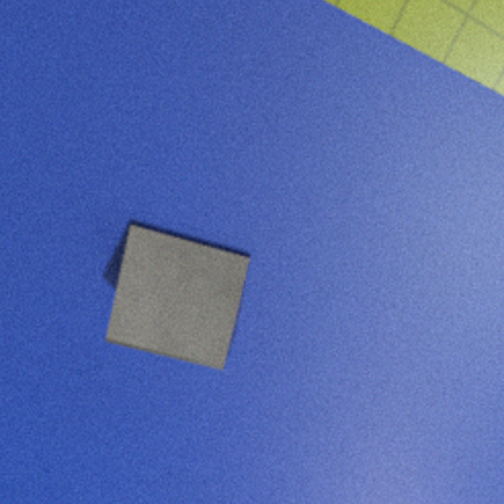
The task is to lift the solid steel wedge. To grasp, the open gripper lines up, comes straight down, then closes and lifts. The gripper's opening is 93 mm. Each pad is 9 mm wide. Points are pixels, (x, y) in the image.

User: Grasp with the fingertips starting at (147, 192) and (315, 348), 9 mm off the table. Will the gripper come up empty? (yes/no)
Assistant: yes
